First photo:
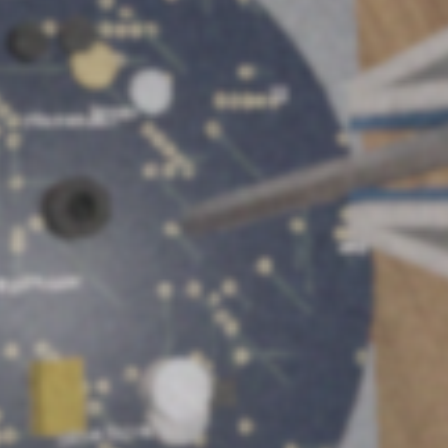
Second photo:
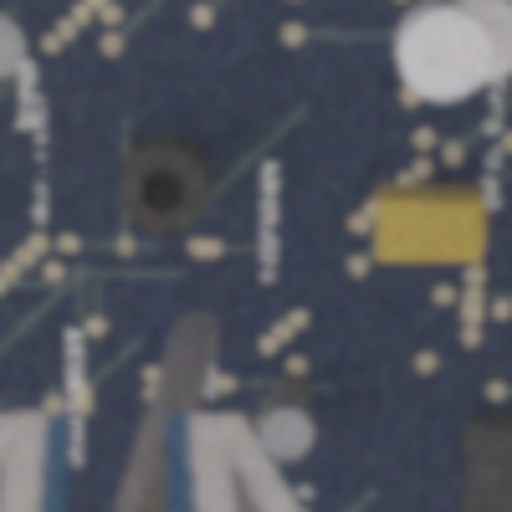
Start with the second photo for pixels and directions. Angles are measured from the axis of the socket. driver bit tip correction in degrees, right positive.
-3.6
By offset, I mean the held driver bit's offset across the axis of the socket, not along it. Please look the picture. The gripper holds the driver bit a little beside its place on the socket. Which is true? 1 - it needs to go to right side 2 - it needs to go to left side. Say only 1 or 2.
2
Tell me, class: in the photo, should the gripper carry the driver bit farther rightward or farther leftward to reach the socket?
It should carry it farther leftward.
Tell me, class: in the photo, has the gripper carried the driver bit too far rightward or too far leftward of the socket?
It has carried it too far rightward.
